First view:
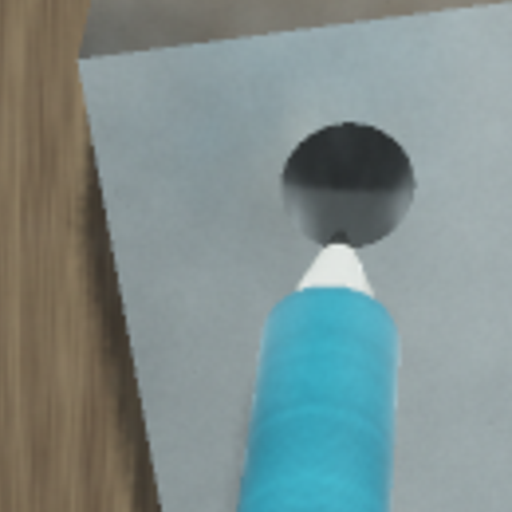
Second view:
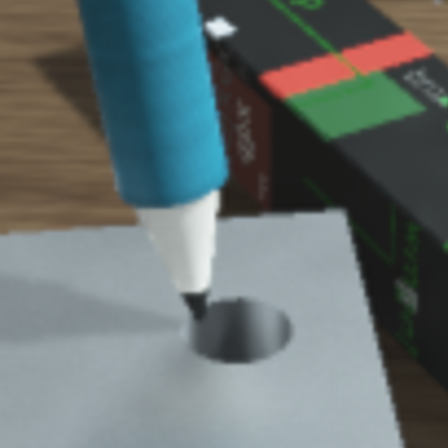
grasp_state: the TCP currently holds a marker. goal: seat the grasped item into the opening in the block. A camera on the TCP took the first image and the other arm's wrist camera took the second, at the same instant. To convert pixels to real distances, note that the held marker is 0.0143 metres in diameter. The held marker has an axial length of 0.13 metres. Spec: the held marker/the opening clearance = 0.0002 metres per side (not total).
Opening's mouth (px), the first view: [347, 187]
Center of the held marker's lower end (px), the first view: [340, 235]
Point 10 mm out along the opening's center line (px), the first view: [352, 223]
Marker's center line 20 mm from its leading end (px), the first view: [330, 341]
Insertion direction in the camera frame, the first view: [0.00, -0.55, 0.84]
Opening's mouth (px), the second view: [237, 330]
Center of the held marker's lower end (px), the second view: [199, 318]
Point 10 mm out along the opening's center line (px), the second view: [236, 267]
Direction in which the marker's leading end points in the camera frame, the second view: [0.19, 0.79, 0.58]
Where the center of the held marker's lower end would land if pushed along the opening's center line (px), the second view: [200, 326]
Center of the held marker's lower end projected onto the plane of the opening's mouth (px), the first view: [339, 230]
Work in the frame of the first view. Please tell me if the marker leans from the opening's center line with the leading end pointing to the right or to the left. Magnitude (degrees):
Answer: Right, 6°
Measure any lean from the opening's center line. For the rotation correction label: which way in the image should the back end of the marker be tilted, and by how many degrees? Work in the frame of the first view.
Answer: Right, 6°
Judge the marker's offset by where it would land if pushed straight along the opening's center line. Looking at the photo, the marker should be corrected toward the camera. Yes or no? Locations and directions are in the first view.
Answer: Yes
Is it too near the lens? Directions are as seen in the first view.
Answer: No
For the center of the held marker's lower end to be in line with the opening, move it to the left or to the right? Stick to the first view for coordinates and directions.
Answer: Right
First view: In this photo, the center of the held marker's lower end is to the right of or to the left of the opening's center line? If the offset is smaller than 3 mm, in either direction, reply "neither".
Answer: neither
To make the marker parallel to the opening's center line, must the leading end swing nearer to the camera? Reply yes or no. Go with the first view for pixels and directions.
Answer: No
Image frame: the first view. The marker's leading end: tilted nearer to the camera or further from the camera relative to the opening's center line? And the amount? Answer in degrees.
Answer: Nearer, 8°
